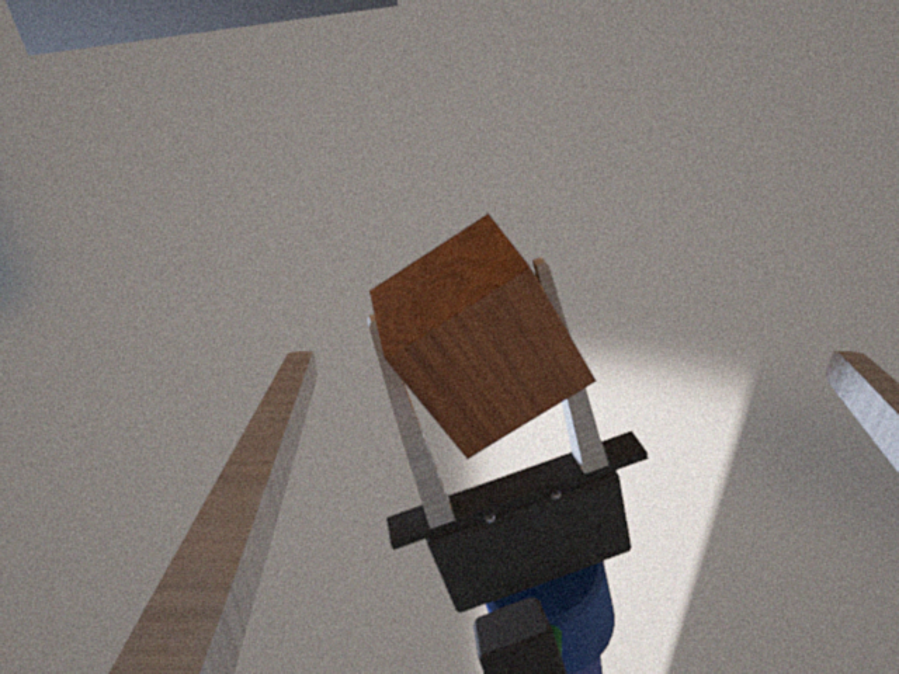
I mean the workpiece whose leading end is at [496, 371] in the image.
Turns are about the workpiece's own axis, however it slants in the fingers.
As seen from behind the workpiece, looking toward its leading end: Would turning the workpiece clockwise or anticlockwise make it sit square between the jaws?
Anticlockwise
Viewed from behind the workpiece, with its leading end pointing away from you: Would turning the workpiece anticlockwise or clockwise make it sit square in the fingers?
Anticlockwise
